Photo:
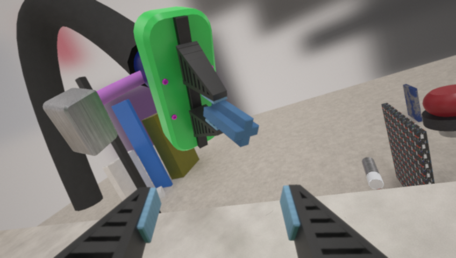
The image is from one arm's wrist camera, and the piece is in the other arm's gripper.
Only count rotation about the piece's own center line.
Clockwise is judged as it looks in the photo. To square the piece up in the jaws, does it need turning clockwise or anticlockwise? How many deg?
13° anticlockwise
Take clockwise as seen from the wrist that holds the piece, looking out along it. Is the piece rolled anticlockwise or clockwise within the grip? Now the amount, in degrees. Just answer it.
13° anticlockwise
